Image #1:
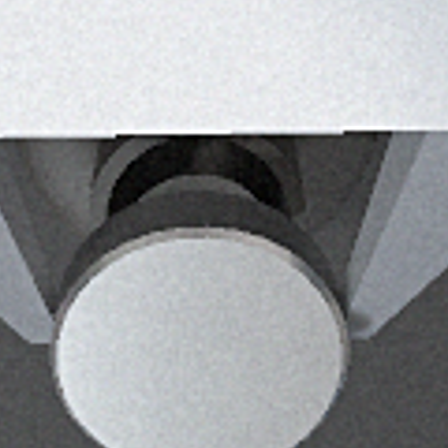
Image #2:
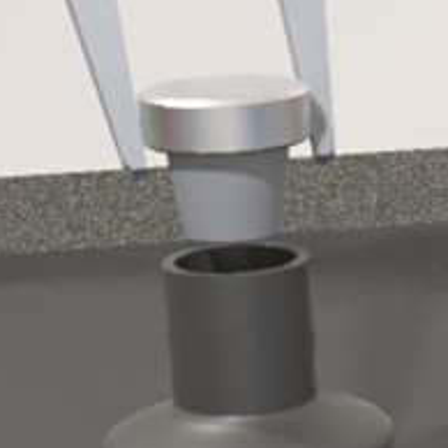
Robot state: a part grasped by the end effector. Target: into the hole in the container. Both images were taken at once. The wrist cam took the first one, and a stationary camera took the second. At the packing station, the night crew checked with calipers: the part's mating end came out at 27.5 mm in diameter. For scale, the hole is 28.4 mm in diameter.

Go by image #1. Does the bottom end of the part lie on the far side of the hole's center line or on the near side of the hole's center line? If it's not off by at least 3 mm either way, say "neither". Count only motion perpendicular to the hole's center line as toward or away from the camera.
neither
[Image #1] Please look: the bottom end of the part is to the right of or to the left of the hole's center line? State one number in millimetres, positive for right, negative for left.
0.0
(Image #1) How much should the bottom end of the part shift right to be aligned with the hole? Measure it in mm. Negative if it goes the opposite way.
0.0
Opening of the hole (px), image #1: (197, 220)
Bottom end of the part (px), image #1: (197, 243)
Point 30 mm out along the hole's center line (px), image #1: (199, 322)
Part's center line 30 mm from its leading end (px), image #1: (199, 351)
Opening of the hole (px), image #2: (236, 258)
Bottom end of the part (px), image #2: (234, 230)
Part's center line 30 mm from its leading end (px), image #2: (224, 100)
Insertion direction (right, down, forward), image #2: [0.01, 0.95, 0.31]
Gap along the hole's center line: 6.8 mm
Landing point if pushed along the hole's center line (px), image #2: (236, 259)
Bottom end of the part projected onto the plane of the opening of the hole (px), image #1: (197, 222)
